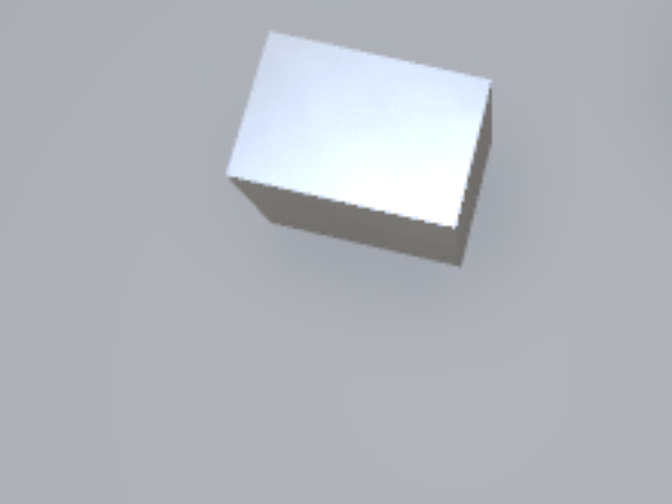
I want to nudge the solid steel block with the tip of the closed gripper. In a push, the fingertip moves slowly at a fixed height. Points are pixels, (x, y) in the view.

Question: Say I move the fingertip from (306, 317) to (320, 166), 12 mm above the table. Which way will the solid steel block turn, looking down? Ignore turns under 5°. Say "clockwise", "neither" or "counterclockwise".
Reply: clockwise
